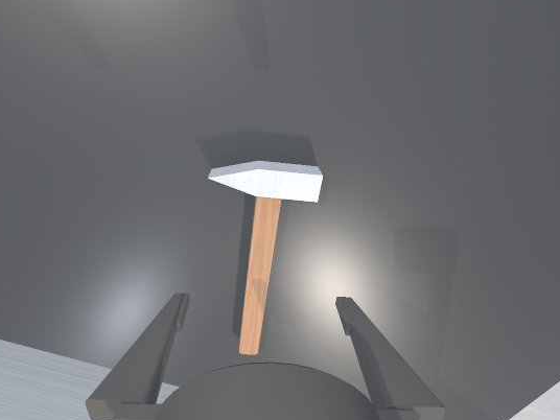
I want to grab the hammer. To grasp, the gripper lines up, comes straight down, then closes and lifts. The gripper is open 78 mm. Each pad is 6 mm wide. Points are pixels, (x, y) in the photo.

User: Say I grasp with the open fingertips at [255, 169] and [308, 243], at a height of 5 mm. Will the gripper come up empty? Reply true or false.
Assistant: true
